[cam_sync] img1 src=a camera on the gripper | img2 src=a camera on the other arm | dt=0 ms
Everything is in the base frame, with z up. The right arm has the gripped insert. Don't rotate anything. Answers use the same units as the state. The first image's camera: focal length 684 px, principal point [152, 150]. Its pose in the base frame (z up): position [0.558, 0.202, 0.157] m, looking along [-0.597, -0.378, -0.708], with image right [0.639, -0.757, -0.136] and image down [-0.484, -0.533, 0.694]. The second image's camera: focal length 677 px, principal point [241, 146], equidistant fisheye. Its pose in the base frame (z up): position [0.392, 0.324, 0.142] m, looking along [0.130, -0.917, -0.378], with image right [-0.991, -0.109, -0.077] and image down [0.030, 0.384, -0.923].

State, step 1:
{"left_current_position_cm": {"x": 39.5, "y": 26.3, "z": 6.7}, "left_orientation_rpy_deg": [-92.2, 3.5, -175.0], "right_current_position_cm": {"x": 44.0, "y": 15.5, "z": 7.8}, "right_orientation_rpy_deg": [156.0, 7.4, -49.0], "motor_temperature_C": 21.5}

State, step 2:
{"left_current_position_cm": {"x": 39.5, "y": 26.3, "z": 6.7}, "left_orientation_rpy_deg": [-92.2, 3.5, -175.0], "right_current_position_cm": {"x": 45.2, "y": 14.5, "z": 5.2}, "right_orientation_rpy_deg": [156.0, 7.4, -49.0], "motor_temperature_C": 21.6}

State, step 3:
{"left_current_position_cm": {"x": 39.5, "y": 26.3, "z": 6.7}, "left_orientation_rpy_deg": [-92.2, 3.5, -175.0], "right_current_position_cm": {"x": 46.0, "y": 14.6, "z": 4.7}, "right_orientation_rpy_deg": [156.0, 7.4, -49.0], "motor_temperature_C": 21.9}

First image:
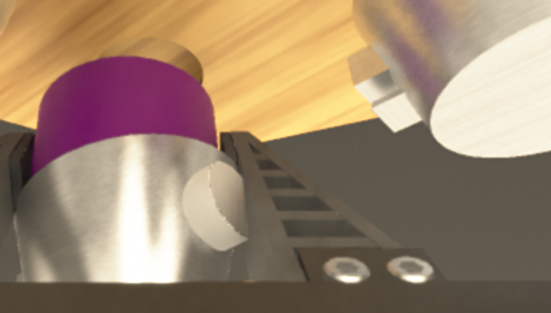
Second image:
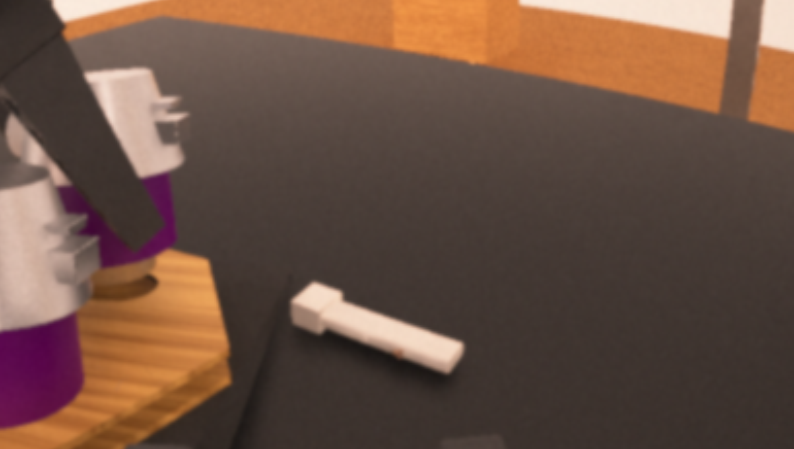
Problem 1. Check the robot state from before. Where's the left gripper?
{"x": 39.5, "y": 26.3, "z": 6.7}
